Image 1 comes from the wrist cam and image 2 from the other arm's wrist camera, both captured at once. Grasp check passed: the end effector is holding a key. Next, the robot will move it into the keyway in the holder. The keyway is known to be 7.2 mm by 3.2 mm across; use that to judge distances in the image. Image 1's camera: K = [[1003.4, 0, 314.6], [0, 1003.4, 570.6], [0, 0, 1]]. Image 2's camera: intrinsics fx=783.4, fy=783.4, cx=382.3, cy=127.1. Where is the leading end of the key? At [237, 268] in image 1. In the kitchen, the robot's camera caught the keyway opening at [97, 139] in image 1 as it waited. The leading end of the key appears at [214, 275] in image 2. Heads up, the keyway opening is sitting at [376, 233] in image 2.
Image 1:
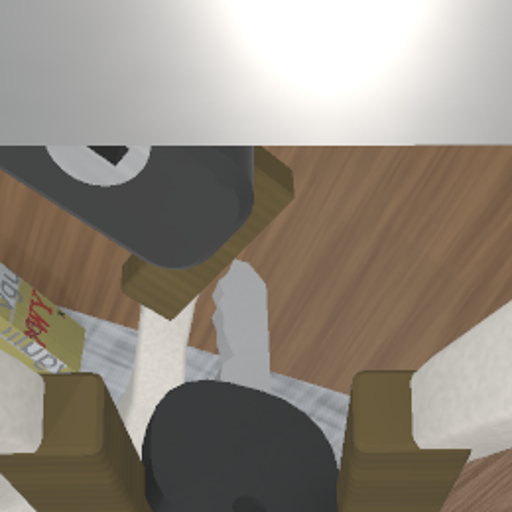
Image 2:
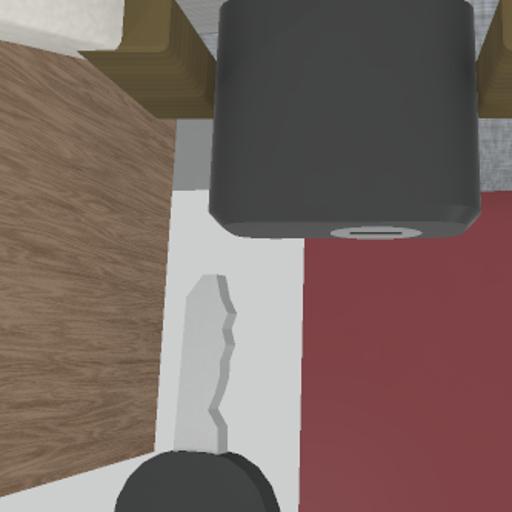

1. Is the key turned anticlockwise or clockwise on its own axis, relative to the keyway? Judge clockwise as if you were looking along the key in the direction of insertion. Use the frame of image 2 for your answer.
Anticlockwise
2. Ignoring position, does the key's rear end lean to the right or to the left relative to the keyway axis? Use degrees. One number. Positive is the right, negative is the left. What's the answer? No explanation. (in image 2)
-1
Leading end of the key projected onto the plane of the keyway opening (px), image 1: [238, 239]
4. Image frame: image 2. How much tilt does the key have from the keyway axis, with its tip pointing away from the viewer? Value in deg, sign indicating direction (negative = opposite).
0
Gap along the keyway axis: 6 mm
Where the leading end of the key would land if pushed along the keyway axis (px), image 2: [216, 233]
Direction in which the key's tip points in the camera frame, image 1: [-0.06, -0.84, 0.53]
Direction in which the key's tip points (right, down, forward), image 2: [0.02, -0.97, 0.26]
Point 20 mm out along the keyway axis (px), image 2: [376, 385]
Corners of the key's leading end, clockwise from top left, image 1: [234, 258], [248, 263], [241, 277], [227, 273]
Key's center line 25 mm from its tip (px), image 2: [199, 474]
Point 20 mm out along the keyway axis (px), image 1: [82, 250]
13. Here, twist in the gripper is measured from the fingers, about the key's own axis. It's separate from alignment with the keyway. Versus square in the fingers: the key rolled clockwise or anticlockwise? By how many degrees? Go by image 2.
Clockwise, 24°
